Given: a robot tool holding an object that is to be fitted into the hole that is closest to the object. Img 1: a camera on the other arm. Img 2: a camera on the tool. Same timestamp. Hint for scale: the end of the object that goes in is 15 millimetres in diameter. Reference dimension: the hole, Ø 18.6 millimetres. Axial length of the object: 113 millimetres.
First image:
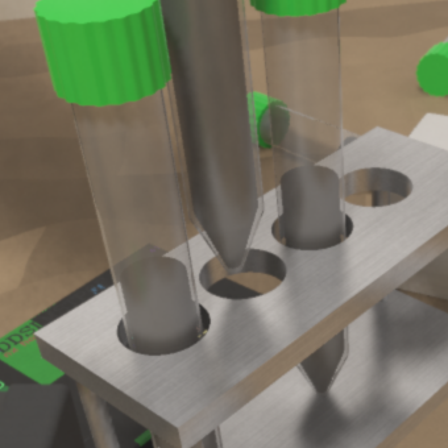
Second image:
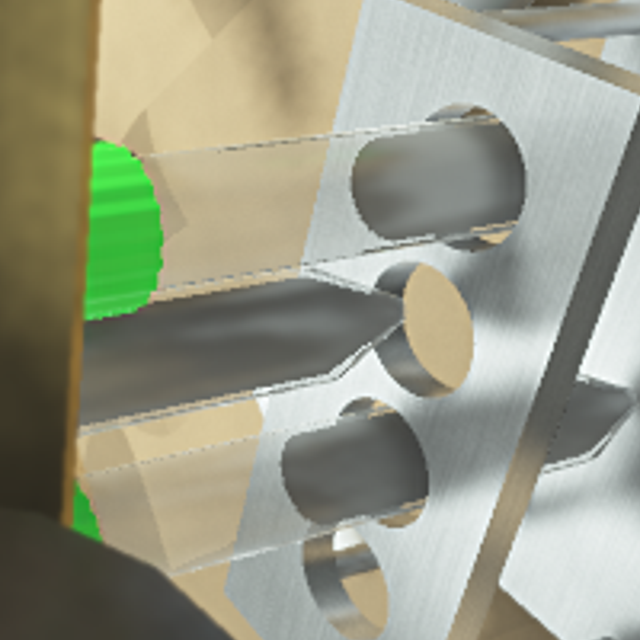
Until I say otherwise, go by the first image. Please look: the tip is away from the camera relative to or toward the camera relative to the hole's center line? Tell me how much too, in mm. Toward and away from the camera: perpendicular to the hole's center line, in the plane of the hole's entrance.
toward, 3 mm

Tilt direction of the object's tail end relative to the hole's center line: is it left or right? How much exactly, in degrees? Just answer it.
0 degrees
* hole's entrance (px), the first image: (242, 273)
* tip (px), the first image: (233, 267)
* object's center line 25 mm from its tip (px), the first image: (219, 156)
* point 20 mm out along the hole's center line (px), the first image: (232, 189)
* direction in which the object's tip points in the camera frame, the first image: [0.05, 0.74, 0.67]
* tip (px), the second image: (396, 309)
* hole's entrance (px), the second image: (418, 329)
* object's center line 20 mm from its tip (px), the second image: (272, 333)
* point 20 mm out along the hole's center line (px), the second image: (296, 354)
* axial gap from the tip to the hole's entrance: 4 mm
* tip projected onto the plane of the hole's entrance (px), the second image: (418, 305)
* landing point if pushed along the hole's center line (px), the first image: (235, 281)
